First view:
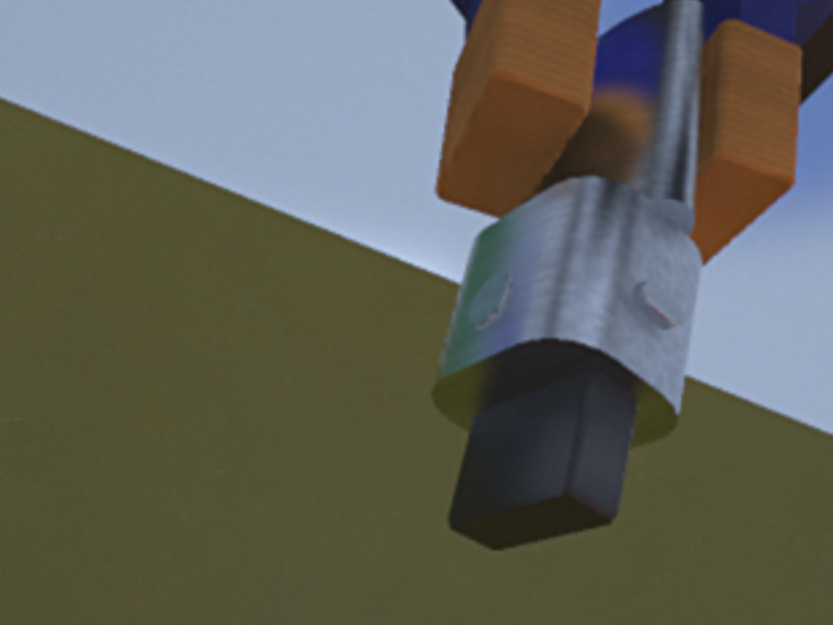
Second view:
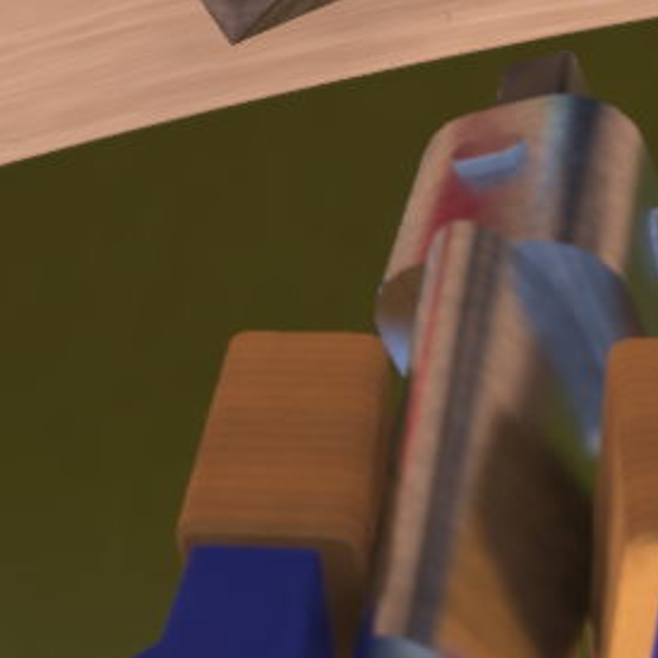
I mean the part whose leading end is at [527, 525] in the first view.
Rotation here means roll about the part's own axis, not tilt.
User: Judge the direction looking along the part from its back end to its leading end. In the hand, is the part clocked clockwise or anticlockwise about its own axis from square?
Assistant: Anticlockwise
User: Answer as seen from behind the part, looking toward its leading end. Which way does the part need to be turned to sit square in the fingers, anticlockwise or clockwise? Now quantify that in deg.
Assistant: Clockwise, 22°
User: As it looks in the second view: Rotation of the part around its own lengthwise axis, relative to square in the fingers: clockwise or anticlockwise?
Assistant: Anticlockwise
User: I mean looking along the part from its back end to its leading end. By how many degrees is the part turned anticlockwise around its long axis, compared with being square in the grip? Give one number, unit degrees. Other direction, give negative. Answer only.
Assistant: 22
